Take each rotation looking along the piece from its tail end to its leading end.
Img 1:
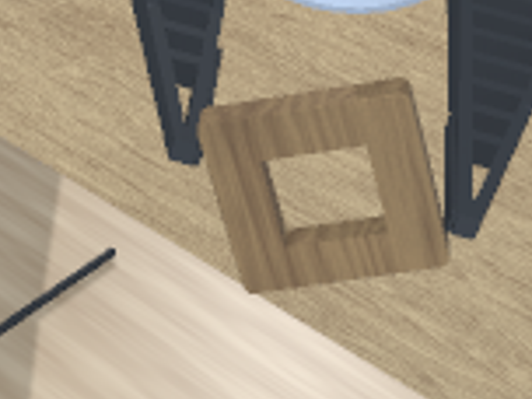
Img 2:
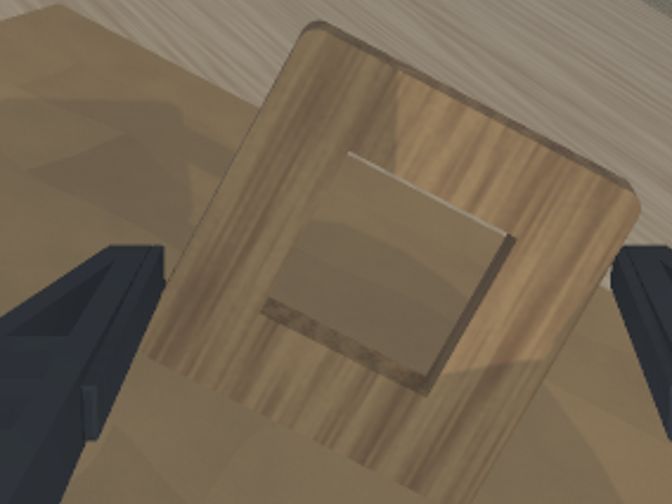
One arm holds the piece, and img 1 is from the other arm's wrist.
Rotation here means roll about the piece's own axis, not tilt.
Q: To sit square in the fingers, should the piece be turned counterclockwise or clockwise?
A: counterclockwise

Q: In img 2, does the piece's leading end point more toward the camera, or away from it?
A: away
